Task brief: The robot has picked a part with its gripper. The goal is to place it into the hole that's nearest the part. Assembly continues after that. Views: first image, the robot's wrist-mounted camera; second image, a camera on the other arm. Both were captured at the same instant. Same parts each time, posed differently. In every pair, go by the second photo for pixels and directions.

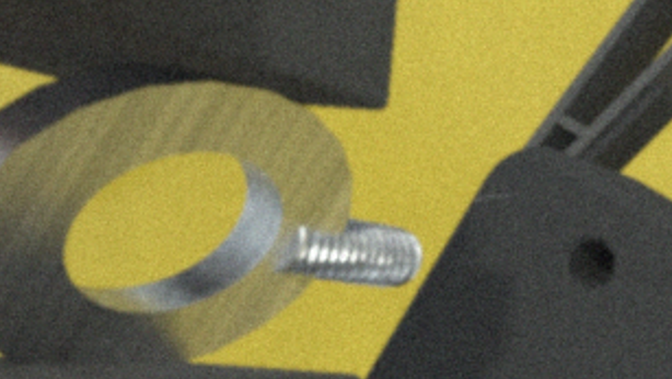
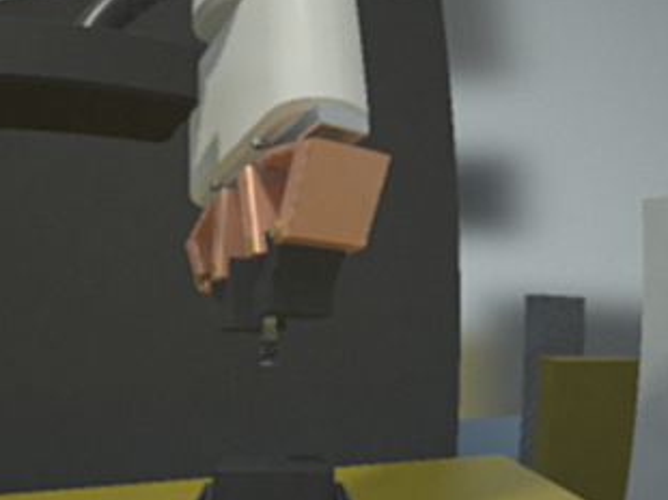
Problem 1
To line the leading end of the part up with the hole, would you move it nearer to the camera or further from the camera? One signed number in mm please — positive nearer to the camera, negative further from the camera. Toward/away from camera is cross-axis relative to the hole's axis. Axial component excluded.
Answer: 1

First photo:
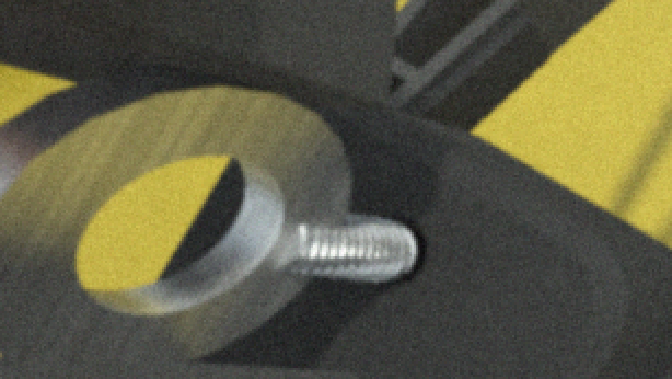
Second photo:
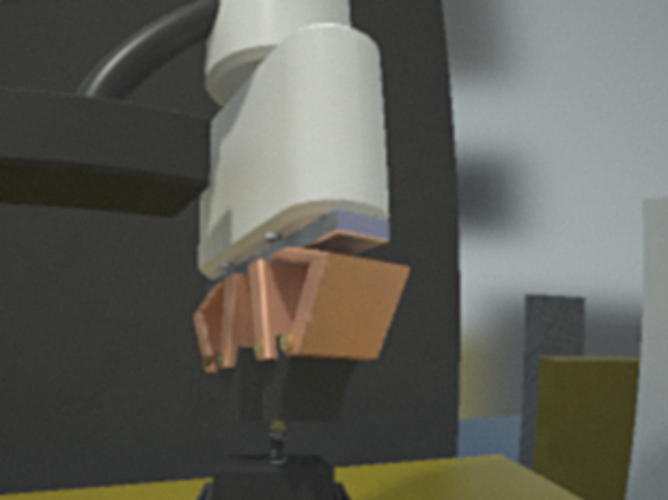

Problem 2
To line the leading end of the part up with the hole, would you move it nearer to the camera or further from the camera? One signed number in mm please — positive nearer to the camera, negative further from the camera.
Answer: 0

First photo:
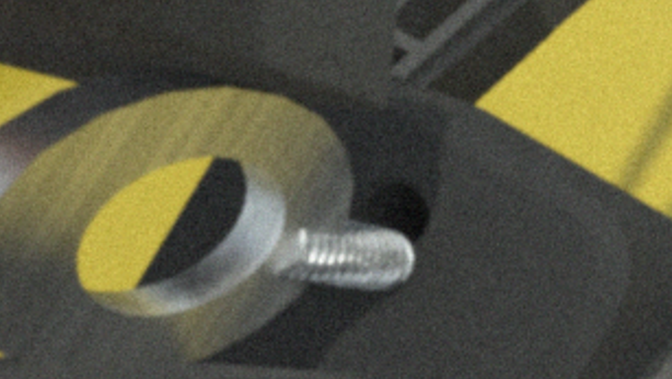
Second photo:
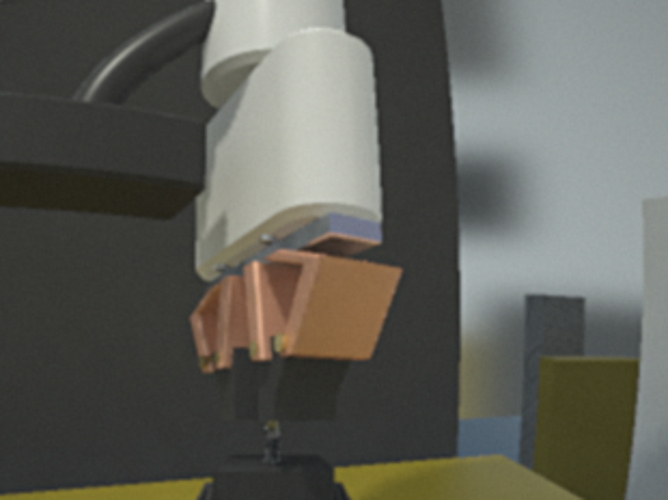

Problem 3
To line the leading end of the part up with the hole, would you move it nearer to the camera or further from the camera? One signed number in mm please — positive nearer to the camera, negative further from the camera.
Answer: 3

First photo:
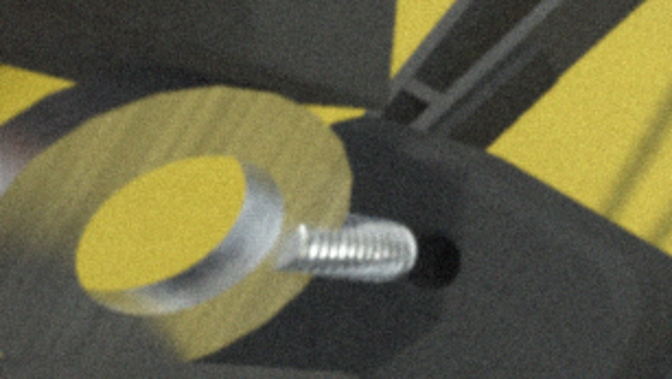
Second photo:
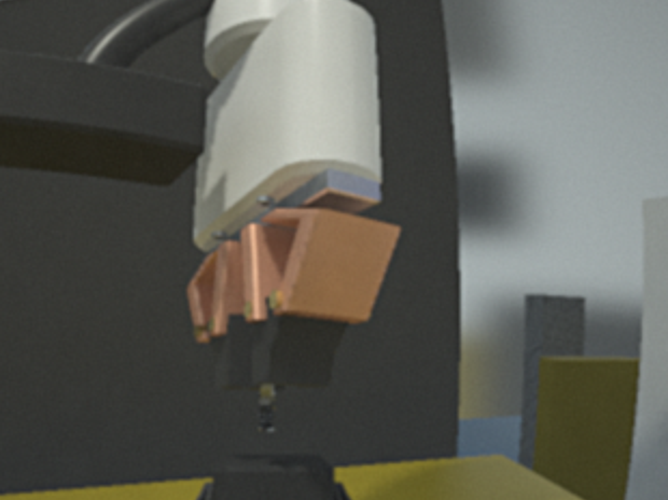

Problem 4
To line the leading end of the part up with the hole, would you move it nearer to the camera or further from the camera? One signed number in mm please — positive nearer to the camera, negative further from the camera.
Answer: -2

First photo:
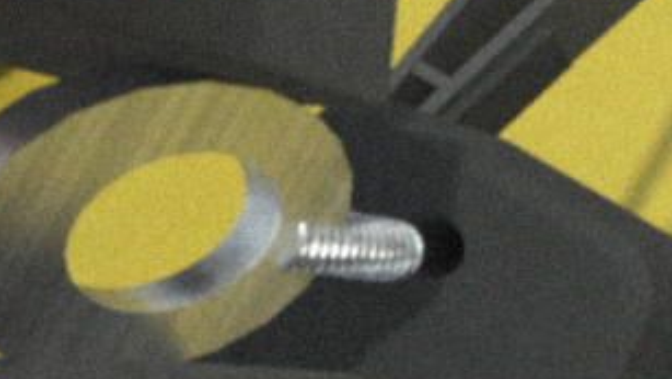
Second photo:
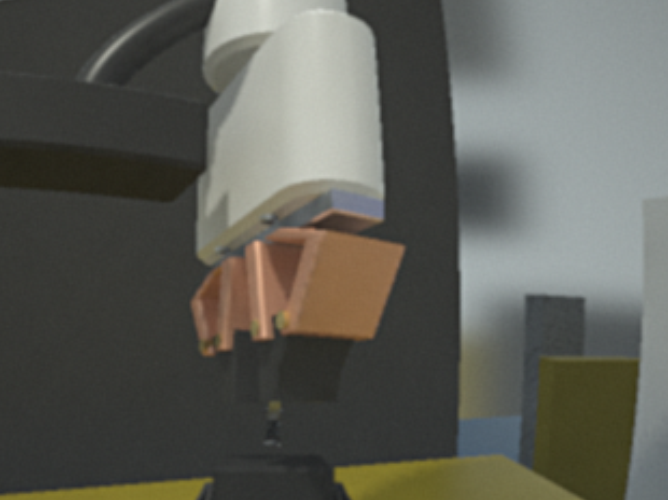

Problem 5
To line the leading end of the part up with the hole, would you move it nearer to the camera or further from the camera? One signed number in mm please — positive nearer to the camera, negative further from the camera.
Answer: 0
